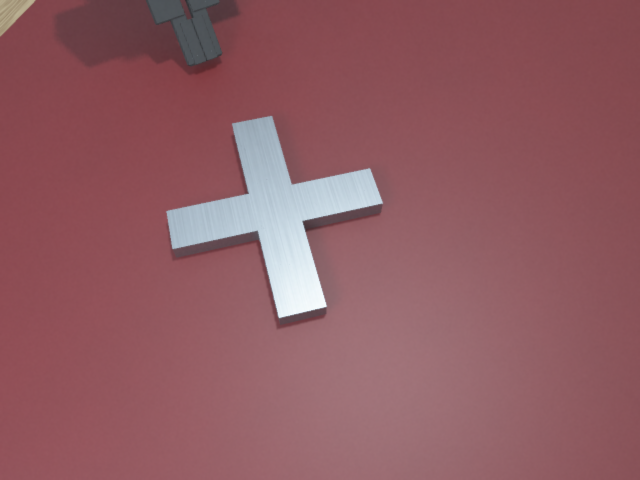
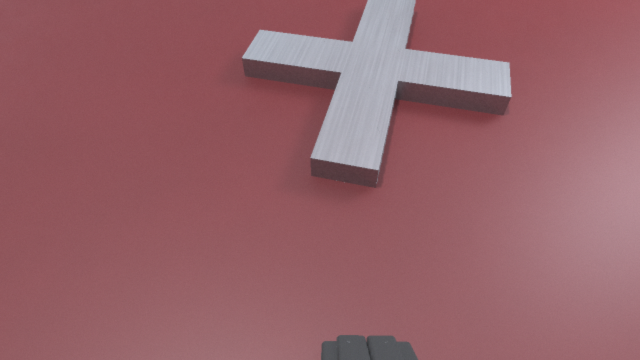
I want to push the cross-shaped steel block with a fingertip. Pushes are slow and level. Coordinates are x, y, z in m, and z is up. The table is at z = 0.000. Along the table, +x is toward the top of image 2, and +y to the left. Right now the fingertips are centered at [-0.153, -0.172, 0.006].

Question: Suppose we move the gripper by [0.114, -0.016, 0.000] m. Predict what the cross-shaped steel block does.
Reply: It slides along with almost no turn.
